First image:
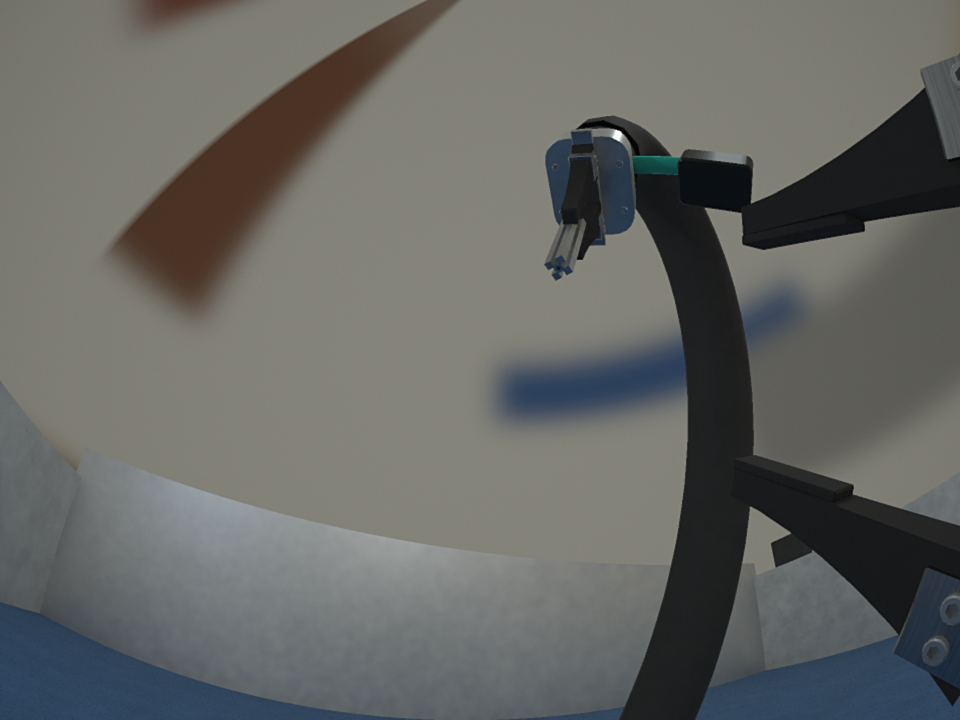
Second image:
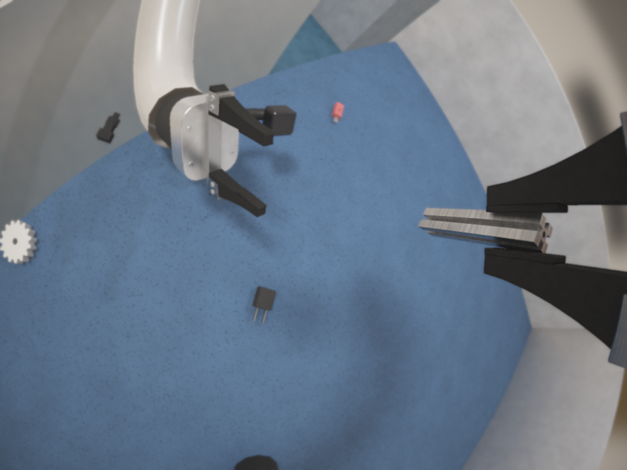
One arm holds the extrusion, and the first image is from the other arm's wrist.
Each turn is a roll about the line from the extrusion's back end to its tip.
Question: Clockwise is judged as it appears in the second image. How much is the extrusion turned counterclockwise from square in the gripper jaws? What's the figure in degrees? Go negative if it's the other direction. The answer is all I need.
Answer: -26
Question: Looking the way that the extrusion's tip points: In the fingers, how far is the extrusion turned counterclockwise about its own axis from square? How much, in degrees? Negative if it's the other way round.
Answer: -26
